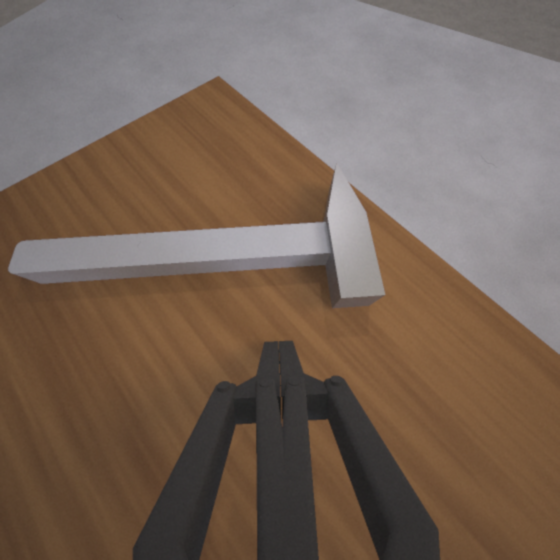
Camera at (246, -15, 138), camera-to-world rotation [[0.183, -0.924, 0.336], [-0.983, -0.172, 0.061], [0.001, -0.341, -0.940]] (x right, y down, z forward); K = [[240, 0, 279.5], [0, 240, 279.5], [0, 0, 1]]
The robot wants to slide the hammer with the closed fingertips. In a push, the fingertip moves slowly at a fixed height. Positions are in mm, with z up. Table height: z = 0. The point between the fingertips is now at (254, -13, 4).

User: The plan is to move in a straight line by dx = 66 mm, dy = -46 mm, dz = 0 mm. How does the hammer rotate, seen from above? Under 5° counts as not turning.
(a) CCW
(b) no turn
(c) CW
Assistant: a
